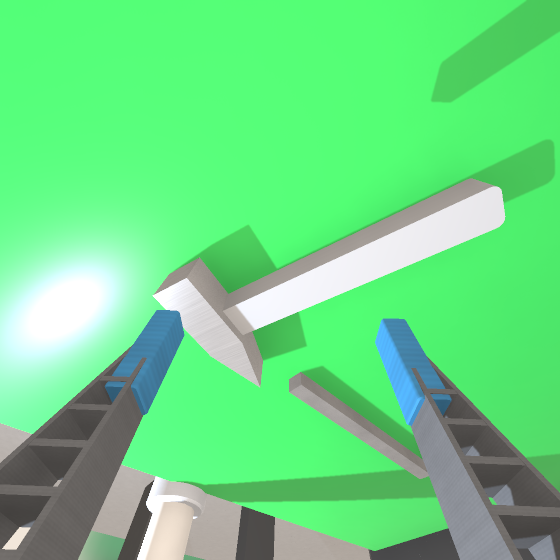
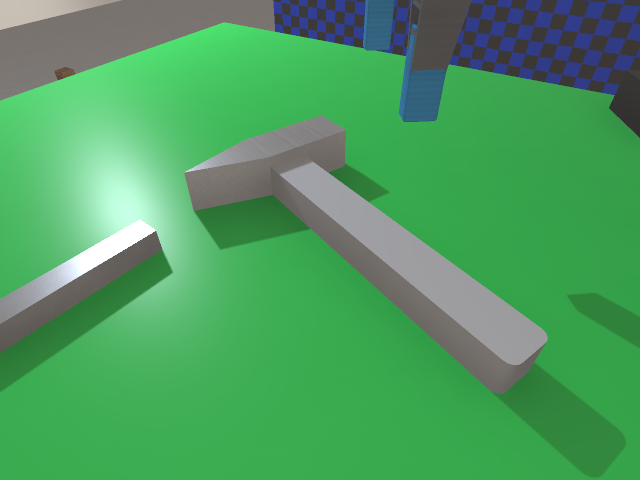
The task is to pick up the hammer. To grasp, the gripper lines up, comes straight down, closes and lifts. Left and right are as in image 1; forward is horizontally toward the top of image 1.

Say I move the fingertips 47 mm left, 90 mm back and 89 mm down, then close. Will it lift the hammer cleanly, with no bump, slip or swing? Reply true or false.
false

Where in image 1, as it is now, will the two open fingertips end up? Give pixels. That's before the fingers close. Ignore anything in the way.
(182, 335) and (279, 339)

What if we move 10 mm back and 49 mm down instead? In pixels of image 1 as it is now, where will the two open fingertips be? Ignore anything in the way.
(211, 285) and (352, 290)

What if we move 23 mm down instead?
(197, 295) and (365, 301)
